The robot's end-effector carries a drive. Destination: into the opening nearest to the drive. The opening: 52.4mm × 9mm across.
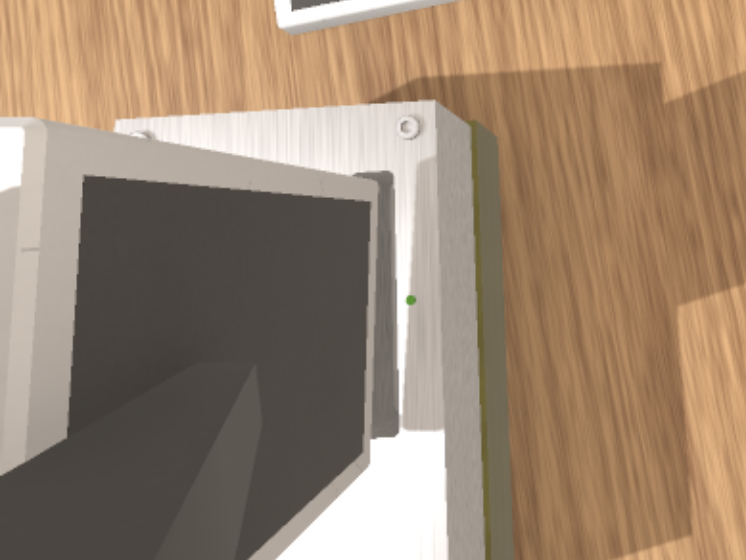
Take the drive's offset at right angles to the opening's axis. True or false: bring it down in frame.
False
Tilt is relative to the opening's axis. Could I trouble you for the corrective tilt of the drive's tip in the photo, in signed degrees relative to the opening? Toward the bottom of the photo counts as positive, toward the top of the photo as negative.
+2°
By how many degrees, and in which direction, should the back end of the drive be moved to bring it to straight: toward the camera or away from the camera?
2°, away from the camera
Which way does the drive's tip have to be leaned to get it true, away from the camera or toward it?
Toward
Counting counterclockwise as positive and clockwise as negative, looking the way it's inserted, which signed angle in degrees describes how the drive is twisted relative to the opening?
-3°
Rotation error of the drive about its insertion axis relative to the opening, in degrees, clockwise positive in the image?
+3
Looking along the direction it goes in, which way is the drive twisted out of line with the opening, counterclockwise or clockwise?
It's twisted 3° clockwise out of line.
